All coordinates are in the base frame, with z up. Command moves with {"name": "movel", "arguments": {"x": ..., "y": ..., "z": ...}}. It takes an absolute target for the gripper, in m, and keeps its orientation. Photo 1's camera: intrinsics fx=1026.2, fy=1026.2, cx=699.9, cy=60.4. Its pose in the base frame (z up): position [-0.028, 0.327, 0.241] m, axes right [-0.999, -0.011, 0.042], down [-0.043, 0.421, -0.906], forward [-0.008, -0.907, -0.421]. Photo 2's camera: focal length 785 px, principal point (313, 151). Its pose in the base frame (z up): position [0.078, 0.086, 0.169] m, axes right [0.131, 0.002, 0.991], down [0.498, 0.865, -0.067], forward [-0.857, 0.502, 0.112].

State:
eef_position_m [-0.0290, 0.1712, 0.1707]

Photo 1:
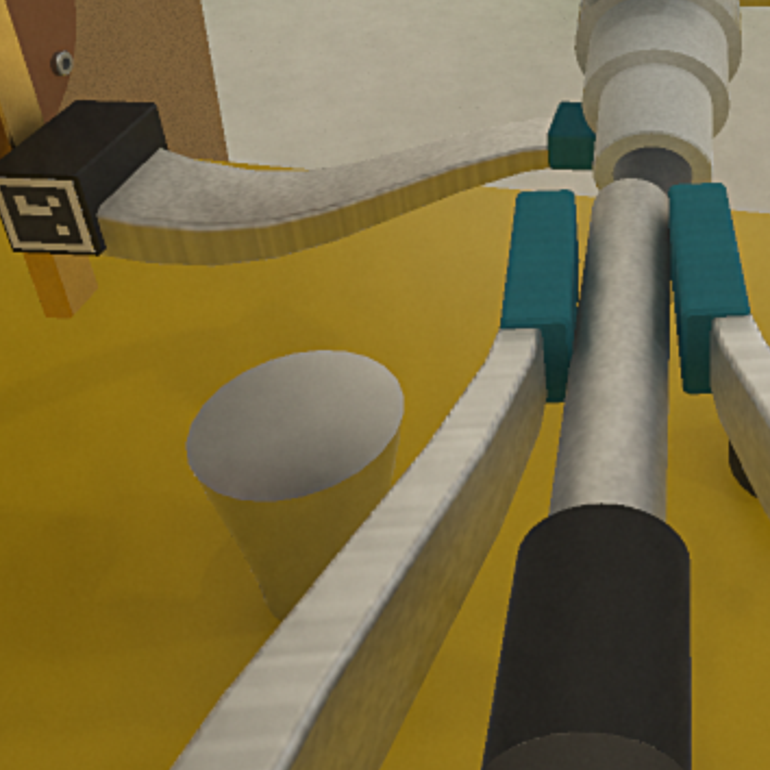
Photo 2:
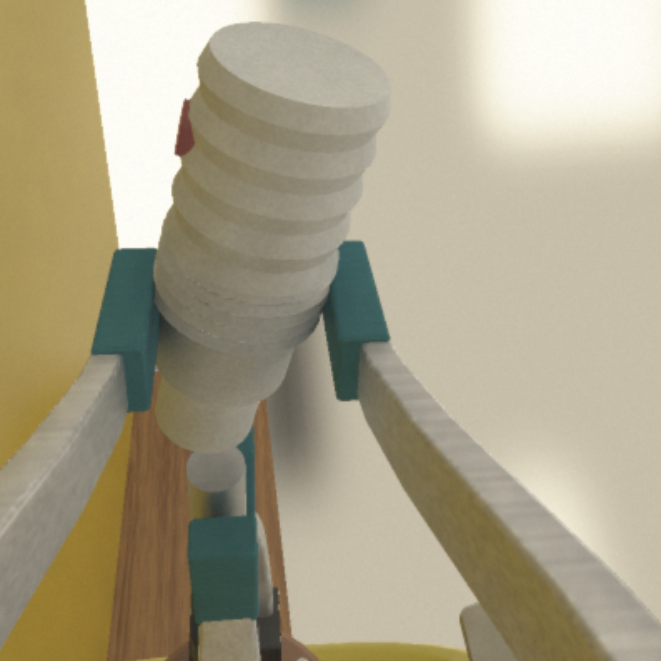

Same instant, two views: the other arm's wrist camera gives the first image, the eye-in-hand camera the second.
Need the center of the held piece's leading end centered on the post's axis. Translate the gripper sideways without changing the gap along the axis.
{"name": "movel", "arguments": {"x": -0.0265, "y": 0.1713, "z": 0.1723}}
